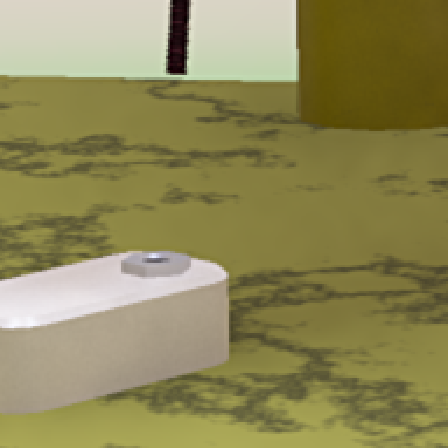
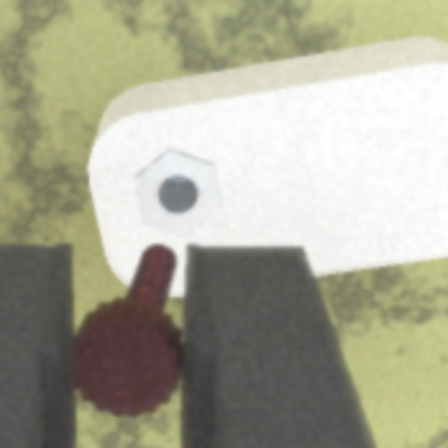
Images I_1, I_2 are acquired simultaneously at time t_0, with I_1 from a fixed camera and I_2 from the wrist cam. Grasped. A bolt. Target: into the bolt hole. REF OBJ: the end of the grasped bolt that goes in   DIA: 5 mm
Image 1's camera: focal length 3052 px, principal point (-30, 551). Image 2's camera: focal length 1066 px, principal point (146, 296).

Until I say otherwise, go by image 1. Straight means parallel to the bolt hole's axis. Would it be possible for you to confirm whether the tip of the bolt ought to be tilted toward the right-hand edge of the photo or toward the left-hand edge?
It ought to be tilted toward the right-hand edge.

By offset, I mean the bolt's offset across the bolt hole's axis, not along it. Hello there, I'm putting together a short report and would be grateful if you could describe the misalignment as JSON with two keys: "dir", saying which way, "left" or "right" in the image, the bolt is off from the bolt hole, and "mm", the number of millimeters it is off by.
{"dir": "right", "mm": 5.2}

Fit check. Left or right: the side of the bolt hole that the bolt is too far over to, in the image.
Right

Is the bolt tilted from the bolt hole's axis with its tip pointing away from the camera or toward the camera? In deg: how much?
3 degrees toward

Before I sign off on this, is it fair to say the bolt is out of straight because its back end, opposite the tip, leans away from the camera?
Yes

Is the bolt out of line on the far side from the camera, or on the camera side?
On the camera side, 5.0 mm.

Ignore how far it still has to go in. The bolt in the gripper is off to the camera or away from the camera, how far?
To the camera, 5.0 mm.
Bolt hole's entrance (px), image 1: (156, 258)
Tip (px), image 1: (175, 73)
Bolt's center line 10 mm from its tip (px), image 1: (179, 25)
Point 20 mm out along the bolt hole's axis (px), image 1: (153, 166)
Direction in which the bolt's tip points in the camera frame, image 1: [-0.05, 0.97, 0.26]
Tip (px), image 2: (159, 260)
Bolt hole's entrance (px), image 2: (177, 196)
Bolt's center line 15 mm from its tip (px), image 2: (141, 314)
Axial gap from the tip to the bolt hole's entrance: 40.6 mm
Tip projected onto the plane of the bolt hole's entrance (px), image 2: (167, 155)
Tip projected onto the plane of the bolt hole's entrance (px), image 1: (180, 263)
